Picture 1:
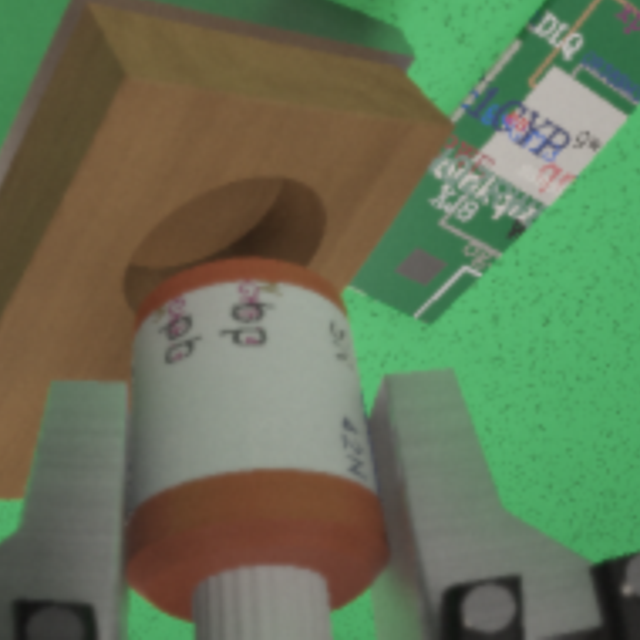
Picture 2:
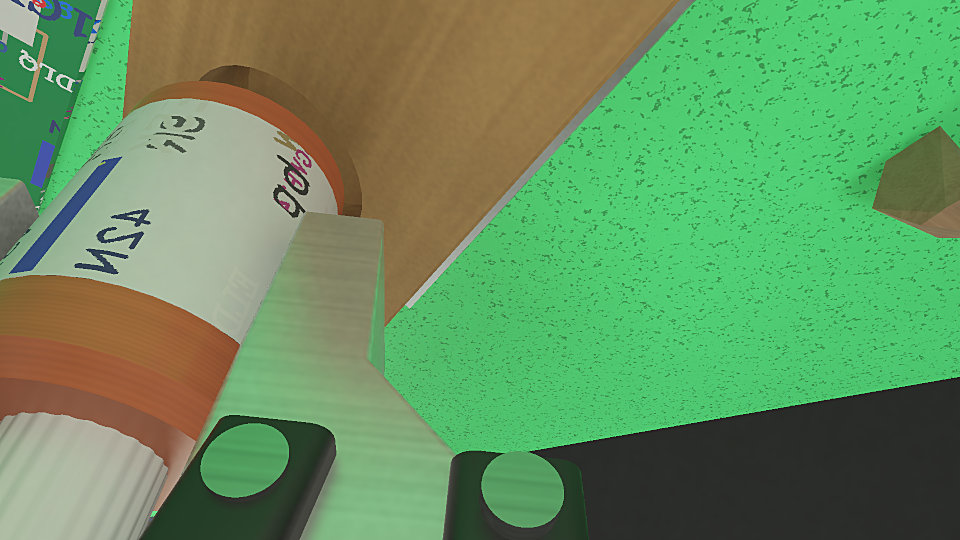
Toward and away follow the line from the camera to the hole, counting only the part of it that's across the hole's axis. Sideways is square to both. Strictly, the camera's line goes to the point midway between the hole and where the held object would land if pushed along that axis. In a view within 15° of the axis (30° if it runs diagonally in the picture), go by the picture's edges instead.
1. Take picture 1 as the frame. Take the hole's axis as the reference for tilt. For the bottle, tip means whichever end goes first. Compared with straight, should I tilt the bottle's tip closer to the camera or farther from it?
Closer to the camera.

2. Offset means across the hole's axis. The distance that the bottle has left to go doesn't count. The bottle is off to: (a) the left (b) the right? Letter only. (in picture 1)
a

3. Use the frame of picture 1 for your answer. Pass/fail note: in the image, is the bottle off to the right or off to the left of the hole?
Off to the left

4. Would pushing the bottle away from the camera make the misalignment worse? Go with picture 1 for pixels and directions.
Yes

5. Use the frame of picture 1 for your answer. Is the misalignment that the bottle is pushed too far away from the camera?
Yes

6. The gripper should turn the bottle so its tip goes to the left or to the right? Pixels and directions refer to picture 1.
So the tip goes to the left.
